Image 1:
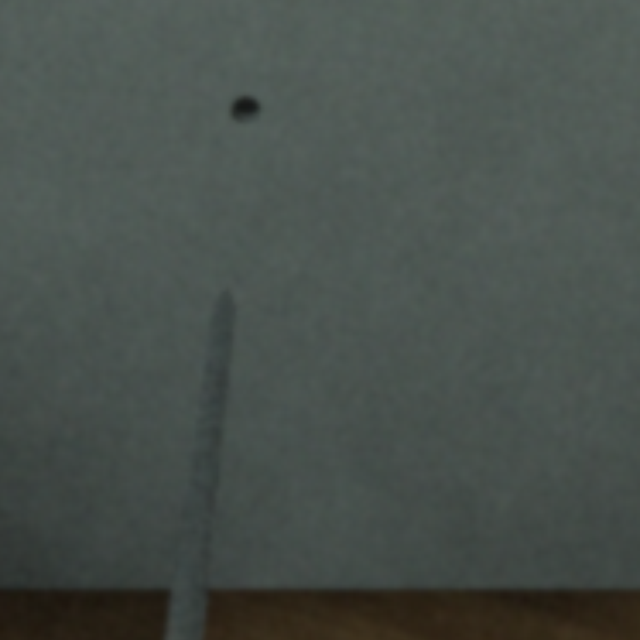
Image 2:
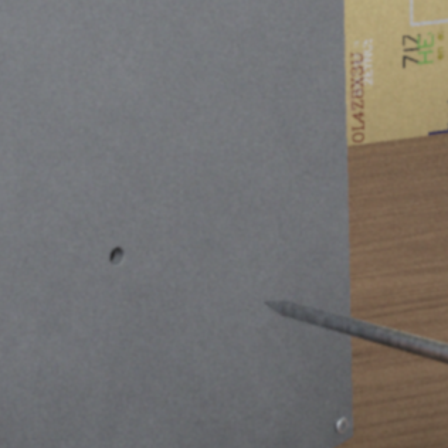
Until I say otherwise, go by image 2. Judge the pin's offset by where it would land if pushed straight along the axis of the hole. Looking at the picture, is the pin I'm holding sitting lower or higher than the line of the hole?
lower
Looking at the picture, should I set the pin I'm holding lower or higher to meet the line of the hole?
higher
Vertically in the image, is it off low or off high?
Low
